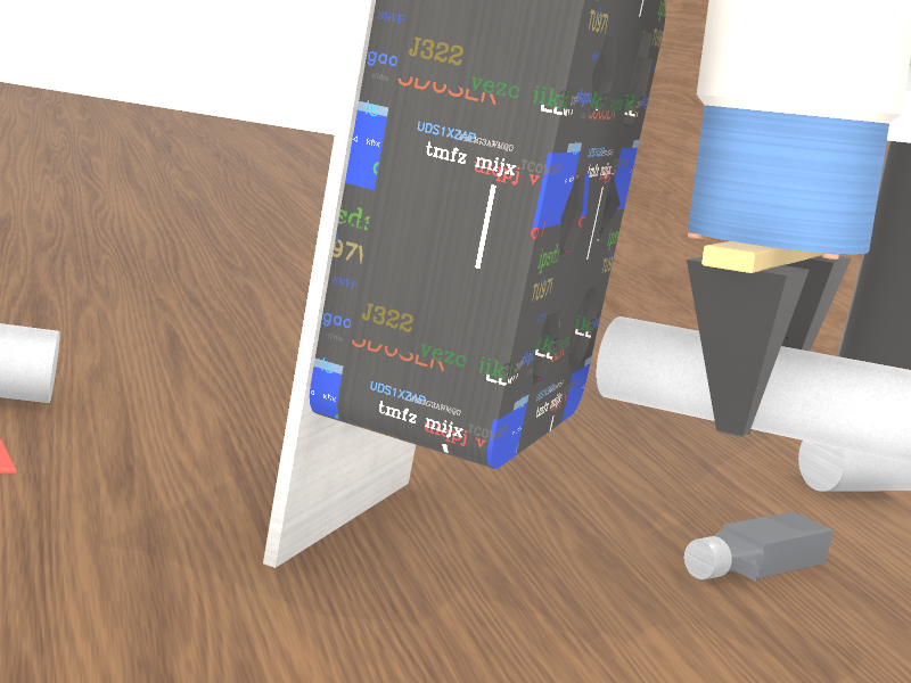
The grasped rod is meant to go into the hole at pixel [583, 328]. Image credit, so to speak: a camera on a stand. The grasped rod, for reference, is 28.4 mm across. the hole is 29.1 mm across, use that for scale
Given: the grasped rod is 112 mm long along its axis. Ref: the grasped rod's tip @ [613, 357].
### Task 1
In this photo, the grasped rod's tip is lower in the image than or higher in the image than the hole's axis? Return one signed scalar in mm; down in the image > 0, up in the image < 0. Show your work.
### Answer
Tip at [613, 357], hole at [583, 328]
Gap along the axis ≈ 9.6 mm
Pushed straight in, it lands at [587, 349]
Its miss has a component of 20.0 px down in the image
Scale that way ≈ 2.92 px/mm
Offset = 20.0 / 2.92 = 6.8 mm
So: 6.8
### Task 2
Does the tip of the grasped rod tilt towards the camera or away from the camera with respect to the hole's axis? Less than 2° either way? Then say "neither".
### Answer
away
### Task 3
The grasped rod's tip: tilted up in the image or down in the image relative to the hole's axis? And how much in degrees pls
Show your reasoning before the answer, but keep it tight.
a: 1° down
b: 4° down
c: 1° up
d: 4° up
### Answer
Tip at [613, 357]
50 mm back along its center line: [754, 385]
If it were straight, that would be at [756, 395]
The difference has a component of 9.6 px up in the image
At about 3.03 px/mm, that's 9.6 / 3.03 = 3.2 mm
Its tail end leans asin(3.2 / 50) = 4° that way, so its tip points down in the image
So: b
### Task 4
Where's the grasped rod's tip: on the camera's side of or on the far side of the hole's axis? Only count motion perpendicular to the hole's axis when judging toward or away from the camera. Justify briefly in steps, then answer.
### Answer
Tip at [613, 357], hole at [583, 328]
Gap along the axis ≈ 9.6 mm
Pushed straight in, it lands at [587, 349]
Its miss has a component of 9.4 px away from the camera
Scale that way ≈ 0.67 px/mm
Offset = 9.4 / 0.67 = 14.0 mm
So: far side
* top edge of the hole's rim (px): [594, 286]
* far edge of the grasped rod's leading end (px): [627, 360]
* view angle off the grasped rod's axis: 69°
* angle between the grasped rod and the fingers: 90°
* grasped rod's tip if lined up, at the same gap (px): [610, 335]
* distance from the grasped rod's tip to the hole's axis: 15.7 mm
